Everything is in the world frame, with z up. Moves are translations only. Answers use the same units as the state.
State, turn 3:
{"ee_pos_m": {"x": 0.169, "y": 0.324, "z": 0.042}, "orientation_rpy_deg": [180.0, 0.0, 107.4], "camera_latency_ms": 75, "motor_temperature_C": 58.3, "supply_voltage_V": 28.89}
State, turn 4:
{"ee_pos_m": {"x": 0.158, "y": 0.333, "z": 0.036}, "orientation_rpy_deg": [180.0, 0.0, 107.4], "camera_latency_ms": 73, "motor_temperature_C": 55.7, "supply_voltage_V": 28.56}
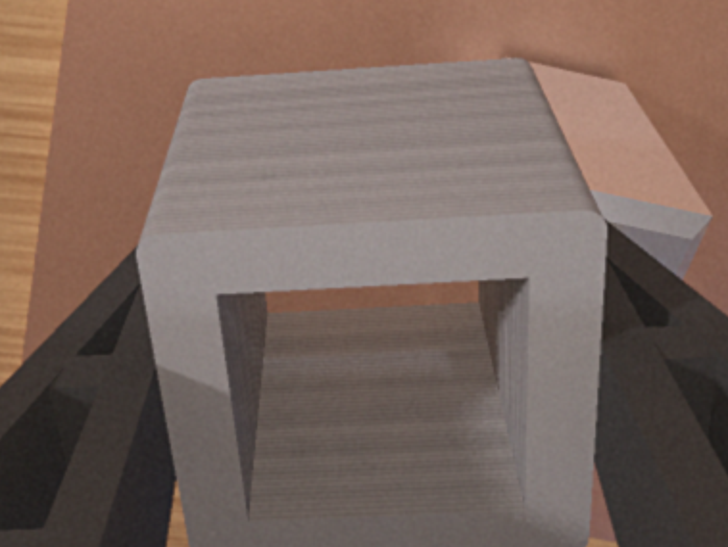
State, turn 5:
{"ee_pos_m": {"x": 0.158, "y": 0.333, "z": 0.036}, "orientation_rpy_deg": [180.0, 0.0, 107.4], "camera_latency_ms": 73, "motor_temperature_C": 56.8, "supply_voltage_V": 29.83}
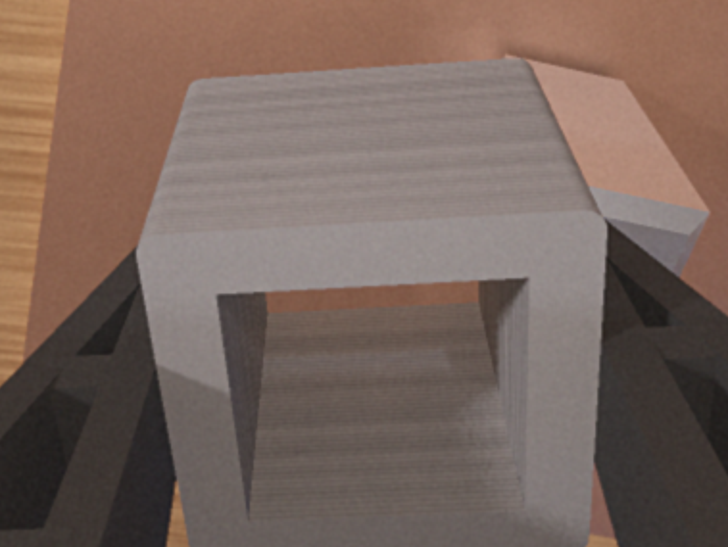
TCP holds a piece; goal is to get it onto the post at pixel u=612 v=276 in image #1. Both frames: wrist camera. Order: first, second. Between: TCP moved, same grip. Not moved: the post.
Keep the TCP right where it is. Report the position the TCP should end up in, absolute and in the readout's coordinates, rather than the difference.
{"x": 0.158, "y": 0.333, "z": 0.036}
